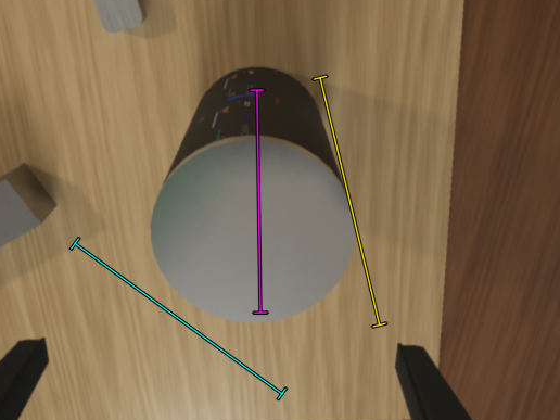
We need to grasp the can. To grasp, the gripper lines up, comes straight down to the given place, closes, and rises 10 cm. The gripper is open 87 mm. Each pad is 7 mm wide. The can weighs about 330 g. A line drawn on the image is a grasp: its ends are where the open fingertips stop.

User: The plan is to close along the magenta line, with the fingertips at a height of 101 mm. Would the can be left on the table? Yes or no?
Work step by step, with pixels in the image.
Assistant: Open fingertips: (257, 90) and (260, 312)
Way in: clear.
The fingers overlap it by 21 mm from their tips.
Width at the pads: 65 mm
Once gripped, the pads press on it head-on.
Weight: about 330 g
Center of mass: (255, 170), 2 mm horizontally from the middle of where it's gripped
The pads can hold that.
Answer: No
